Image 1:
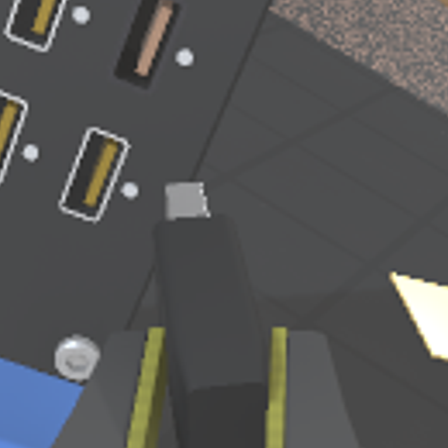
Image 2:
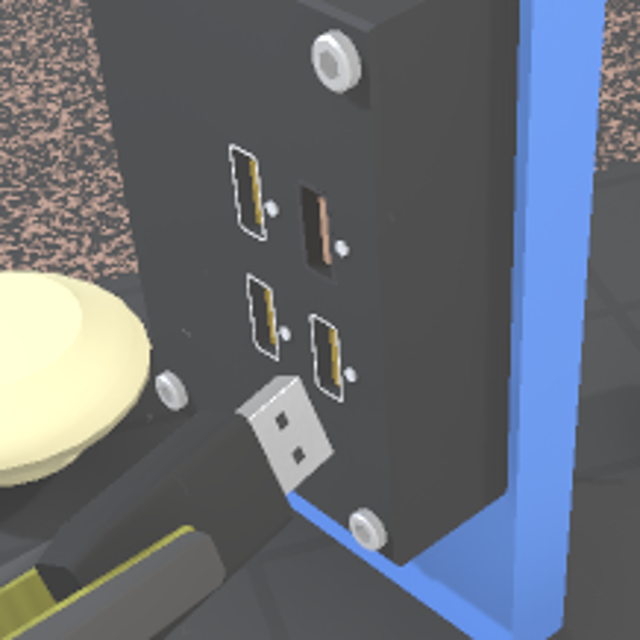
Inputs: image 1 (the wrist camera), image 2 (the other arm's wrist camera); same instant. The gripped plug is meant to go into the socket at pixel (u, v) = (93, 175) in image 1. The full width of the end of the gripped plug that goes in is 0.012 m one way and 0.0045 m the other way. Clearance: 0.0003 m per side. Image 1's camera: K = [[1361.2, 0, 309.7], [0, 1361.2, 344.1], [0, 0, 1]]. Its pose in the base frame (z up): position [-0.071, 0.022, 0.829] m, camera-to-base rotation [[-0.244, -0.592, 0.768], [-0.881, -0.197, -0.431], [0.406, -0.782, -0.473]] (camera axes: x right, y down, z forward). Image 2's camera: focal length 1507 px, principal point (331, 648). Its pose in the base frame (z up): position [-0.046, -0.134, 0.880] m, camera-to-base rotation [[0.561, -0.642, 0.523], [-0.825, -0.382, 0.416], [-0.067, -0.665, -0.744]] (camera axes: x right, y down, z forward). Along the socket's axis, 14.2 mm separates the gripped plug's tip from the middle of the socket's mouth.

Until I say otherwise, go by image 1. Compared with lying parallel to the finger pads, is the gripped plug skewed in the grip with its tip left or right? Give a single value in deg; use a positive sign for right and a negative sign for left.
-10
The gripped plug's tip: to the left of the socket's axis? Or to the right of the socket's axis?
right
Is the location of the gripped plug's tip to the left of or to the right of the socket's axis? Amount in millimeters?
right, 13.0 mm
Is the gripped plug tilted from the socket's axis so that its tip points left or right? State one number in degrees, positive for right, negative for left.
-10
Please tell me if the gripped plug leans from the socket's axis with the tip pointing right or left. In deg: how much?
left, 10°
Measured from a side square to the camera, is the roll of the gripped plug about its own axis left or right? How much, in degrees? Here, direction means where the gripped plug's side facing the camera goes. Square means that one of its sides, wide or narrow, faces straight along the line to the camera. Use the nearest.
right, 7°
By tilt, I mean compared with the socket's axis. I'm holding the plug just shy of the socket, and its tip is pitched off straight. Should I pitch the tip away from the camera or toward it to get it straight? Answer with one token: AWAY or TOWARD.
AWAY
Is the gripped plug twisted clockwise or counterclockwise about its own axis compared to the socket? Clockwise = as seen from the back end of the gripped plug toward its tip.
counterclockwise
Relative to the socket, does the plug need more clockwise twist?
Yes.
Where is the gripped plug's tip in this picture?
(185, 222)
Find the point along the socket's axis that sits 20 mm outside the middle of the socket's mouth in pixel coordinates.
(76, 243)
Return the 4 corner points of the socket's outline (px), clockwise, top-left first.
(91, 129), (126, 143), (95, 219), (61, 207)
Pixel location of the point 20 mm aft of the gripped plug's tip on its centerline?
(203, 311)
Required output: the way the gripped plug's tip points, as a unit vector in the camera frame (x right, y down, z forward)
[-0.18, -0.59, 0.79]
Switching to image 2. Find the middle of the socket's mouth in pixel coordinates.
(326, 358)
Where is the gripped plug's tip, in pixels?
(306, 414)
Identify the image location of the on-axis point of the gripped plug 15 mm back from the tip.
(233, 478)
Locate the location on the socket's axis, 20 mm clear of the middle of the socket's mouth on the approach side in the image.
(219, 423)
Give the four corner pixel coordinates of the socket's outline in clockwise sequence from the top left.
(312, 315), (335, 329), (341, 400), (318, 385)
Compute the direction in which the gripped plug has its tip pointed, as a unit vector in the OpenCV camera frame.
[0.62, -0.62, 0.48]
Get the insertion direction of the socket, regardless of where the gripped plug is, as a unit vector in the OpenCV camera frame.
[0.74, -0.53, 0.41]
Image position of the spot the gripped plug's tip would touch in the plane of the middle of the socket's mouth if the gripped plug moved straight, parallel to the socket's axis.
(383, 365)
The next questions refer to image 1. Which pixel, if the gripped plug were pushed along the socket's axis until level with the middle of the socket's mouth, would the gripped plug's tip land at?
(190, 176)
